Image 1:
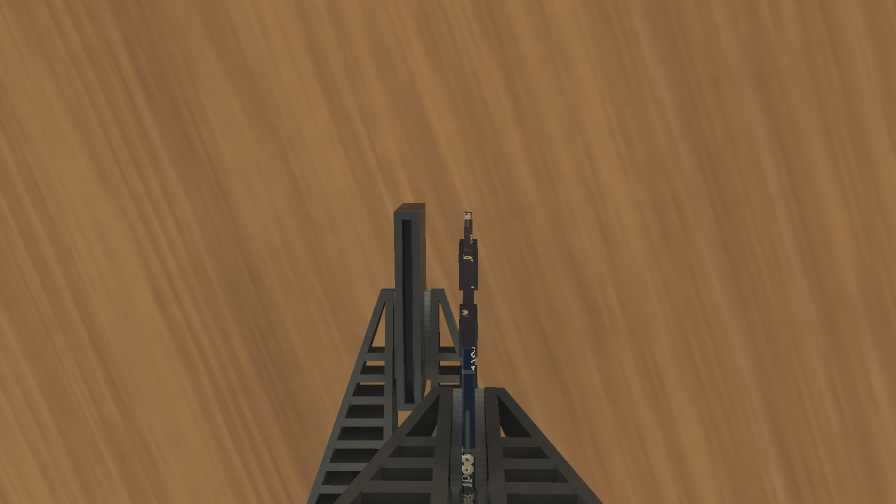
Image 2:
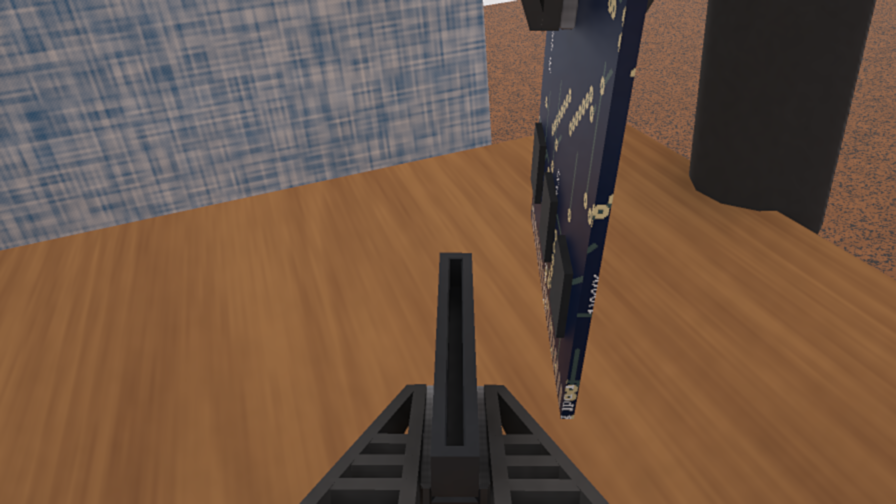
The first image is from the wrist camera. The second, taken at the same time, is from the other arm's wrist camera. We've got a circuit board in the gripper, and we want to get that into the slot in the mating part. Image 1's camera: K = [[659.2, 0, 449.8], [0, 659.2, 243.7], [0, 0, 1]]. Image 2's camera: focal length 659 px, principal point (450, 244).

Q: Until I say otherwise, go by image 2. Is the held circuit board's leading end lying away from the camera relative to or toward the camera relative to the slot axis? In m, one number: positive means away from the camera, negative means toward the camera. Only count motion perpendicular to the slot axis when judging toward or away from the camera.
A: 0.004
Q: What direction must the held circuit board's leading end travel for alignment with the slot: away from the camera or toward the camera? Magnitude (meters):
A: toward, 0.004 m
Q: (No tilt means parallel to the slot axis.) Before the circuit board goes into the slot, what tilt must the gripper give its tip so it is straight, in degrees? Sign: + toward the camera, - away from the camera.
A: +8.7°
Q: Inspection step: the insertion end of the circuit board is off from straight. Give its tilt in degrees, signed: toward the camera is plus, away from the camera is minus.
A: -8.7°
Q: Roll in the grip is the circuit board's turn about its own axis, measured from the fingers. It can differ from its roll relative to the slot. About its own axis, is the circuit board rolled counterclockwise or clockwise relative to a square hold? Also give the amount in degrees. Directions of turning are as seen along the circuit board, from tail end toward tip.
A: 0.0°
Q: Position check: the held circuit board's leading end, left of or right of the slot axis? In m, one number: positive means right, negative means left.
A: 0.014
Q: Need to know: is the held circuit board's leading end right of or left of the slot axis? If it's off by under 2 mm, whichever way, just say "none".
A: right
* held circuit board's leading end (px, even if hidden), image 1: (468, 303)
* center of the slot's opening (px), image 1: (407, 313)
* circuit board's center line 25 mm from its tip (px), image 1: (468, 354)
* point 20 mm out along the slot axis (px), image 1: (399, 339)
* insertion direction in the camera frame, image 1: [0.02, -0.15, 0.99]
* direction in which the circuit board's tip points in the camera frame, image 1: [0.03, -0.30, 0.95]
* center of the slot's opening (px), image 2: (455, 333)
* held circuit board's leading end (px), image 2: (548, 301)
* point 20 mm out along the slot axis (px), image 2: (455, 213)
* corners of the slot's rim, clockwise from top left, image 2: (449, 257), (461, 258), (463, 444), (446, 444)
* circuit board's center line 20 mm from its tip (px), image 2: (561, 189)
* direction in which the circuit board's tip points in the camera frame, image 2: [0.01, 0.78, 0.62]
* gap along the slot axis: 0.004 m
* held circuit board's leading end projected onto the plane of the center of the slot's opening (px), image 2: (546, 320)
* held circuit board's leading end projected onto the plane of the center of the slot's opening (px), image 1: (468, 300)
